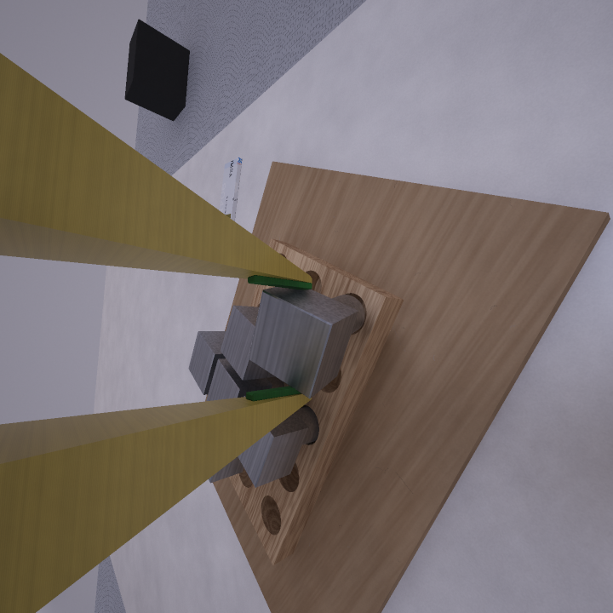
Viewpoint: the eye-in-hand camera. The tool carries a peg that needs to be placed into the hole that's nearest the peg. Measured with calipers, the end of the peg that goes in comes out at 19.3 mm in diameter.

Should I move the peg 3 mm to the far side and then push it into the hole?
No. Swing the peg's back end 13.9 degrees toward the top of the picture and 15.7 degrees to the far side, pivoting on its tip. Then make that move, and push it straight in.
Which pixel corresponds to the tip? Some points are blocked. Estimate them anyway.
(348,313)
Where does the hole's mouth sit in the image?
(349,313)
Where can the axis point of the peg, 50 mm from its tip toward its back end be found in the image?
(289,341)
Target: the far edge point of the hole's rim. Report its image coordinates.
(334,312)
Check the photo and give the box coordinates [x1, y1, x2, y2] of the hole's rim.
[334, 293, 366, 334]
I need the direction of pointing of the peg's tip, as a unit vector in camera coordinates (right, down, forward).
[0.53, -0.17, 0.83]
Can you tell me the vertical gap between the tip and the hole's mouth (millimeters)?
5 mm
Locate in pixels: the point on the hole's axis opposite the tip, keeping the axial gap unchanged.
(343,313)
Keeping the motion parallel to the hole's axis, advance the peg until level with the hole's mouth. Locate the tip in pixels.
(354,313)
